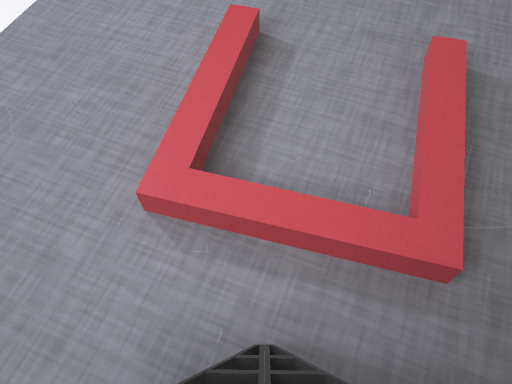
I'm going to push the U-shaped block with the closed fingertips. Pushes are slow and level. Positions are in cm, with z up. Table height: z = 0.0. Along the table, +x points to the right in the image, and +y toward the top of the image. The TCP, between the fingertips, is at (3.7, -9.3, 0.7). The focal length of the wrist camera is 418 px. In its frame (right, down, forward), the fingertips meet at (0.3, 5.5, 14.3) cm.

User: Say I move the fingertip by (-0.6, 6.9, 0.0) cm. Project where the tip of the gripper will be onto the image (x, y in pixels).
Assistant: (249, 183)

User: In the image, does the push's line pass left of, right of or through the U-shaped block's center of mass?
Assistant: Left of it

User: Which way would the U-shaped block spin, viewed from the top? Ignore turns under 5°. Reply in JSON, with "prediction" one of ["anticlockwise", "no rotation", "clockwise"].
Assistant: {"prediction": "clockwise"}
